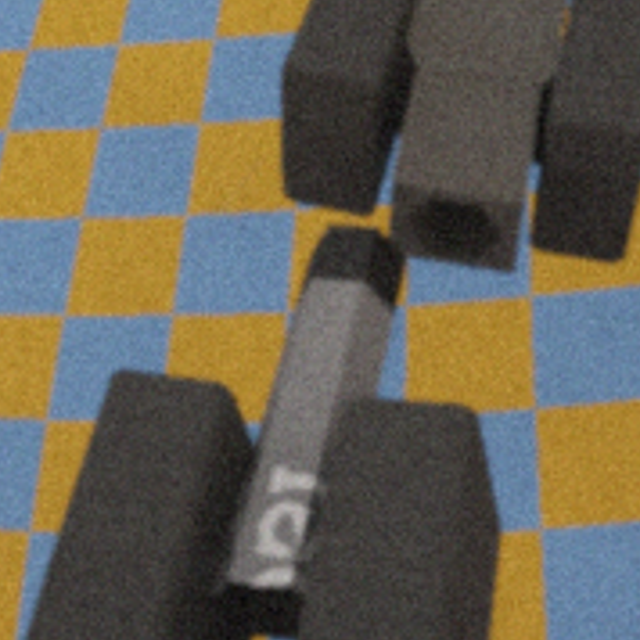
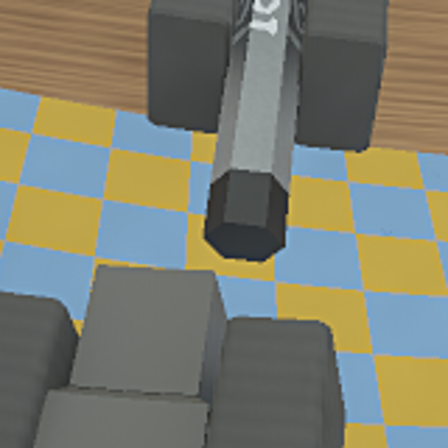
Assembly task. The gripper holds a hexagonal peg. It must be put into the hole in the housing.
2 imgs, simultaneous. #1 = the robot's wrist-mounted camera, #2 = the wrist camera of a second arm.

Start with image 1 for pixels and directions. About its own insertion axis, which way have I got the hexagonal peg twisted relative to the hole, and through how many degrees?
Counterclockwise, through 10.0 degrees.

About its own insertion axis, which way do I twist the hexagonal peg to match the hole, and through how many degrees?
Clockwise, through 10.0 degrees.

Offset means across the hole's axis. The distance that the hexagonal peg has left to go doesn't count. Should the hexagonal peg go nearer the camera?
No

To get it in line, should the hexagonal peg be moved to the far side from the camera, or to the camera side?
To the far side from the camera, 1.0 mm.

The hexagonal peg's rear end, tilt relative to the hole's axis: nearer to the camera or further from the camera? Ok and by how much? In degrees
5.6 degrees nearer

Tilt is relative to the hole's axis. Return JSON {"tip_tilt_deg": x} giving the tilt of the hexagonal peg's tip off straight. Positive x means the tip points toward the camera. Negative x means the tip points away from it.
{"tip_tilt_deg": -5.6}
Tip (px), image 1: (359, 256)
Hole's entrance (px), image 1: (454, 229)
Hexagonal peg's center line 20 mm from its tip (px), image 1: (317, 417)
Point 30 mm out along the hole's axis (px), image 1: (409, 490)
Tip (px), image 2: (243, 242)
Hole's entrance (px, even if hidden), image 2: (165, 296)
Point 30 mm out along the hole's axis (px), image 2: (201, 105)
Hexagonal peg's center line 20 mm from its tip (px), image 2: (259, 105)
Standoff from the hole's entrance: 6.7 mm
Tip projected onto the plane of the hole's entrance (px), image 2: (237, 290)
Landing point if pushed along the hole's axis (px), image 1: (371, 204)

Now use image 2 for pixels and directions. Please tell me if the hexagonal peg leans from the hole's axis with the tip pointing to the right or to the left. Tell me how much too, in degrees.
1.0 degrees right
